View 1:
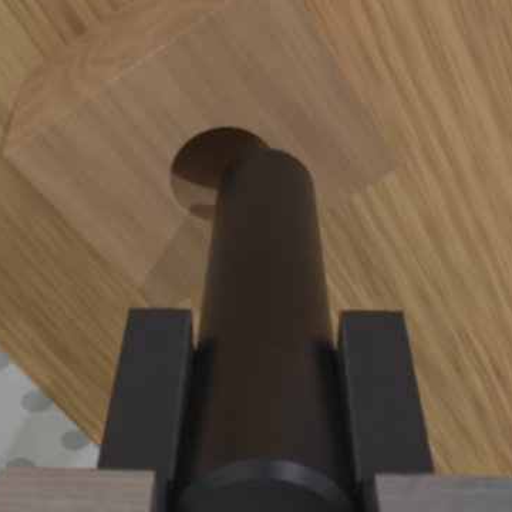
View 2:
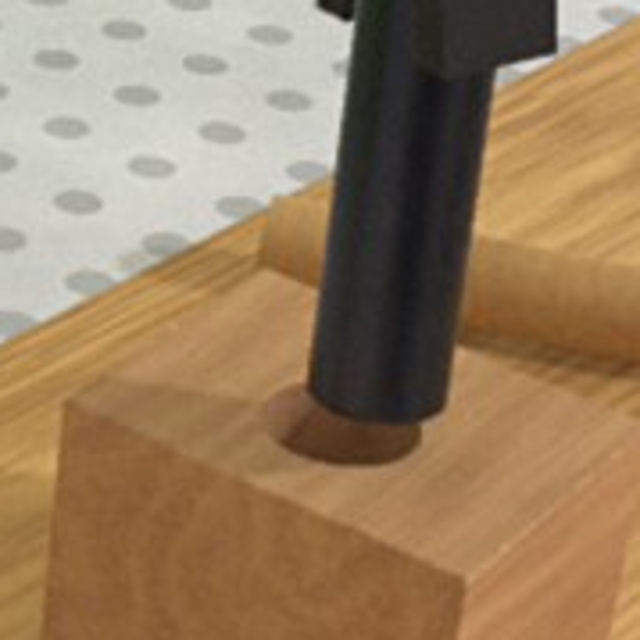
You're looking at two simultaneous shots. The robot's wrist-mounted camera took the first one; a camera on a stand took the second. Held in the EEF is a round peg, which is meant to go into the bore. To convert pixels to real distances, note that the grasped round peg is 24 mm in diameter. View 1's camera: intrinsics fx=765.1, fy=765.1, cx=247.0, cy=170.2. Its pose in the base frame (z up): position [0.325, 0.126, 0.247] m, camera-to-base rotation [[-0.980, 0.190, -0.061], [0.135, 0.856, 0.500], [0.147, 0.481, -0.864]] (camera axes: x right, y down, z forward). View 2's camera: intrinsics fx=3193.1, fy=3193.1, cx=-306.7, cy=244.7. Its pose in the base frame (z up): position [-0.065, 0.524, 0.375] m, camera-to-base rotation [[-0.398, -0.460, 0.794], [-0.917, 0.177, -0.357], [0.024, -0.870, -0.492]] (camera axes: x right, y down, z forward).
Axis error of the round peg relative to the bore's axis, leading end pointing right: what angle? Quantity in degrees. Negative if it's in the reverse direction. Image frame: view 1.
8.3
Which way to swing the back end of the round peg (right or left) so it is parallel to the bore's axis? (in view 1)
Right
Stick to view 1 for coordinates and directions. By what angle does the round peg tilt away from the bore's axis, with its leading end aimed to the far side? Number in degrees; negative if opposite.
7.4
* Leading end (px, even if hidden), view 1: (266, 190)
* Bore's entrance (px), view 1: (224, 175)
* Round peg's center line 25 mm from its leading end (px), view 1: (265, 239)
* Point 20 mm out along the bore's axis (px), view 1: (234, 216)
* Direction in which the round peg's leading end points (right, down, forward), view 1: [0.02, -0.41, 0.91]
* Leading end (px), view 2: (374, 402)
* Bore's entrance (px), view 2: (340, 423)
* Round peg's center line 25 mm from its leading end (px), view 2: (394, 264)
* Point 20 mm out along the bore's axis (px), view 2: (355, 325)
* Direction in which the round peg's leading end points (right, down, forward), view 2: [-0.06, 0.95, 0.32]
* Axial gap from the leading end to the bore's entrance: 10.0 mm
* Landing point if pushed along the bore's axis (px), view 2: (367, 451)
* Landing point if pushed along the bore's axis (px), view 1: (259, 171)
